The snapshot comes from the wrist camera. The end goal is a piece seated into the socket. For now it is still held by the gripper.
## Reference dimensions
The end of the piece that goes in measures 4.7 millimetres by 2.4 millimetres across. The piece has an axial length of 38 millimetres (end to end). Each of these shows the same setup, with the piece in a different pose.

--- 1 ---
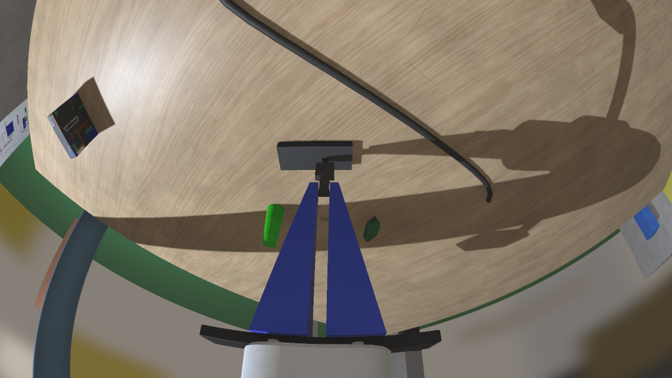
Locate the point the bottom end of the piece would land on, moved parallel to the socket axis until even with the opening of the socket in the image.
(325, 159)

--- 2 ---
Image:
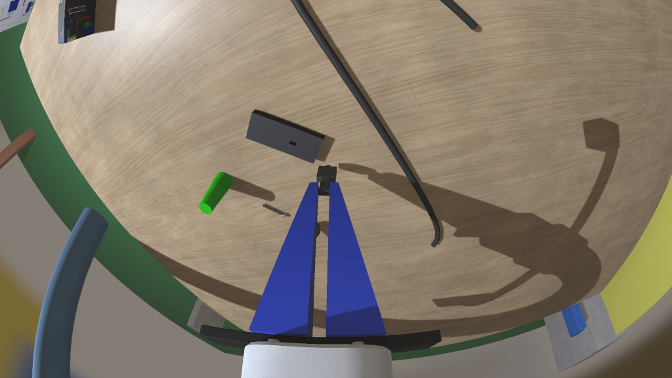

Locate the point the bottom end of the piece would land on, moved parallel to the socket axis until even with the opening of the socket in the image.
(328, 165)

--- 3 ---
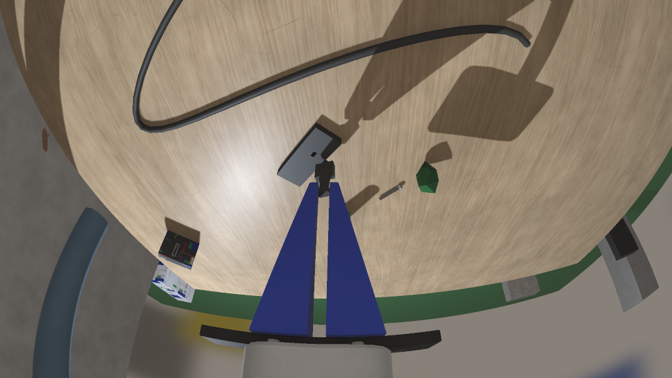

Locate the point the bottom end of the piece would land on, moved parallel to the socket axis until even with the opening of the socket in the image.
(325, 160)

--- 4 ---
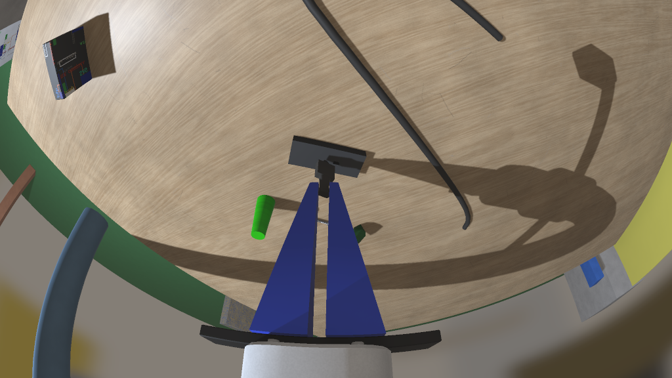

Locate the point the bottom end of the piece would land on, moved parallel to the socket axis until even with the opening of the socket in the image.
(325, 159)

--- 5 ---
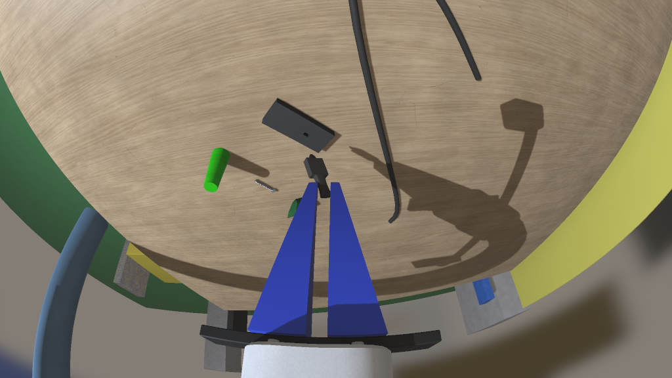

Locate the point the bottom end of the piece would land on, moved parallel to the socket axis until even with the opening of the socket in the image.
(310, 132)
